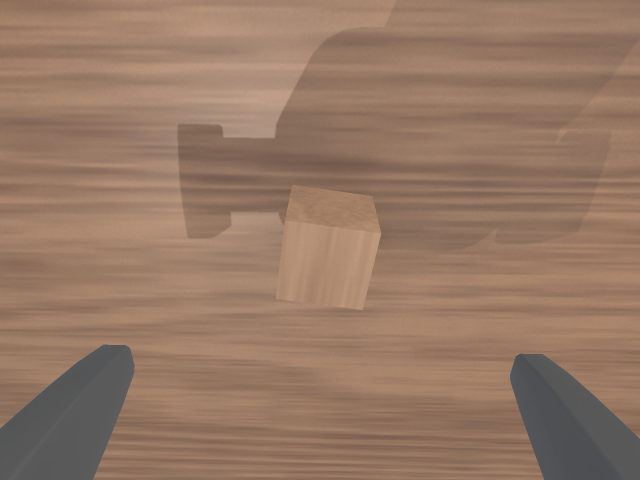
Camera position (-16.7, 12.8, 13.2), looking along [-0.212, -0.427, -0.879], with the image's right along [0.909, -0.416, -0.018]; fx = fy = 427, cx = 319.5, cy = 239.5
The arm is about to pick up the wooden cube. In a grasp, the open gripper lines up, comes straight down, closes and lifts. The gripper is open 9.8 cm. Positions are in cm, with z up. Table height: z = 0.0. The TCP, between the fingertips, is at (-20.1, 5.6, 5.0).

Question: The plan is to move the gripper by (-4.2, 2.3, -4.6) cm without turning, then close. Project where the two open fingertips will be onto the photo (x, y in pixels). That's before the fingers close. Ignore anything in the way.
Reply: (48, 254) and (327, 259)

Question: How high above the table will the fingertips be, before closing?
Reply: 0.5 cm

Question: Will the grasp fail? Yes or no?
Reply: Yes

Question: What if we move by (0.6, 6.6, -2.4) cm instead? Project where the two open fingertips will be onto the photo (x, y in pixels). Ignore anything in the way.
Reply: (28, 89) and (438, 95)

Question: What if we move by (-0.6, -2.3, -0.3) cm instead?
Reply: (169, 409) and (506, 417)

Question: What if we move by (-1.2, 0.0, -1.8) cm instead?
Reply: (125, 325) and (450, 332)

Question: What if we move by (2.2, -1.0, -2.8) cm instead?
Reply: (244, 294) and (557, 301)

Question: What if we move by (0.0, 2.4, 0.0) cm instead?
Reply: (71, 288) and (490, 297)

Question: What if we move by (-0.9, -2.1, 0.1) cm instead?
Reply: (149, 420) and (498, 428)

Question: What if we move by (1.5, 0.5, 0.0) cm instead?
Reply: (169, 324) and (569, 333)
